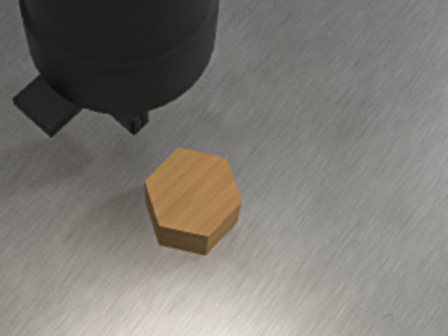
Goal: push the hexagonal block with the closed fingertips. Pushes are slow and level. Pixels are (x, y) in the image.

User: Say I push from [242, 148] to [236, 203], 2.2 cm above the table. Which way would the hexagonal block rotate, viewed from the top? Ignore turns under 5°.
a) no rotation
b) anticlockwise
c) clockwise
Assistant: c
